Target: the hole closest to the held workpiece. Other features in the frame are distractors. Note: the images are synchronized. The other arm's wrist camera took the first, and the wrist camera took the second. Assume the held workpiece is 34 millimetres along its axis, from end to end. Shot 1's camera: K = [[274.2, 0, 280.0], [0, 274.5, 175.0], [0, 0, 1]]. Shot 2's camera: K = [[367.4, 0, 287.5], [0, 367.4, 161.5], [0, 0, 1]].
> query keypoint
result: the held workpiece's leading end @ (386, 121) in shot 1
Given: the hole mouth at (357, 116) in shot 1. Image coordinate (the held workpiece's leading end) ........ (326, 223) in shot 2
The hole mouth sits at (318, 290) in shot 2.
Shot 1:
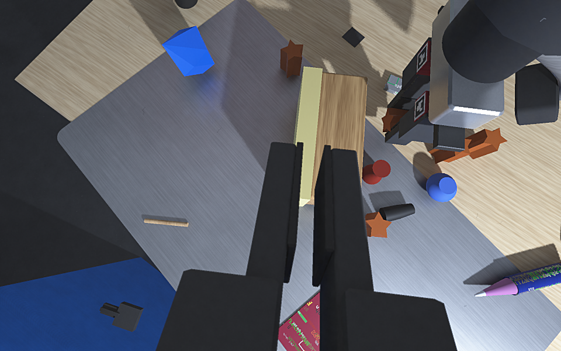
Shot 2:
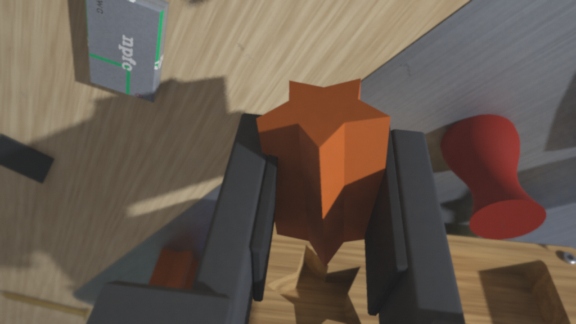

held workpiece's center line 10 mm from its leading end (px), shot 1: (396, 121)
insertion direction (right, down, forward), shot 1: [-0.99, -0.11, 0.01]
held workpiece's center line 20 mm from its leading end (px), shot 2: (324, 163)
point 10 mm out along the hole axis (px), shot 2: (321, 275)
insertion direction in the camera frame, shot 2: [-0.03, 0.69, 0.73]
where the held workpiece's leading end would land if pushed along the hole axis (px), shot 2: (317, 278)
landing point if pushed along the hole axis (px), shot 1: (356, 117)
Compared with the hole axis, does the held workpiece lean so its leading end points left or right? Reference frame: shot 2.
right
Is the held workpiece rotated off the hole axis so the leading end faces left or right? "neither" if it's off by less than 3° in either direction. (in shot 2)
right
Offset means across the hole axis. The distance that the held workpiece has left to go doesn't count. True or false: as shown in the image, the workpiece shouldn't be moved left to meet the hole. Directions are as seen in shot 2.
True
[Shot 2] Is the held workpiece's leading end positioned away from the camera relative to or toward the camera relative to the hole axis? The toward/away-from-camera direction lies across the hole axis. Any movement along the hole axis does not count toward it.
away
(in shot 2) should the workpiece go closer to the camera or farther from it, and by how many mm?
closer to the camera, 3.7 mm
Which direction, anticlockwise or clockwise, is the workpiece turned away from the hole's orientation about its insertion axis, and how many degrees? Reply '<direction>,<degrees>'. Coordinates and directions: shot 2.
anticlockwise,17.6
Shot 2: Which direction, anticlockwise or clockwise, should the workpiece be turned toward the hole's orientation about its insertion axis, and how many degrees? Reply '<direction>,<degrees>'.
clockwise,17.6
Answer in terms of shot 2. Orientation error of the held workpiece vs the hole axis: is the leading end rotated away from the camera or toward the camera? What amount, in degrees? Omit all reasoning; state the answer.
4.3° toward
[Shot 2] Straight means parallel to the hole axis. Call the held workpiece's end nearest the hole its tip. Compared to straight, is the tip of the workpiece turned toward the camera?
Yes
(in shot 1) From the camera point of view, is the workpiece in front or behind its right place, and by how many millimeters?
Behind, 3.8 mm
